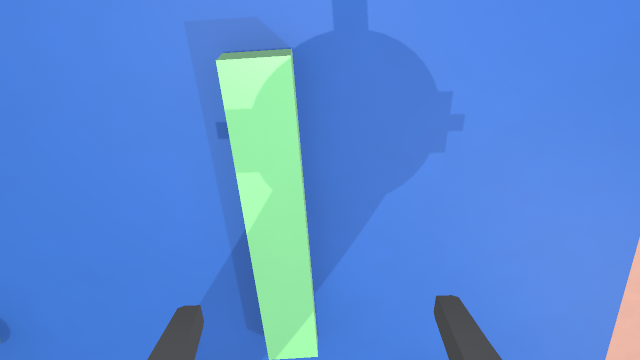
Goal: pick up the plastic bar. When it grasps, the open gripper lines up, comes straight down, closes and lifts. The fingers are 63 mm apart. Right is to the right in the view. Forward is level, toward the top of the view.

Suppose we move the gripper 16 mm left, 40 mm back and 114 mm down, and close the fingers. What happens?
The fingers miss it, and close on air.
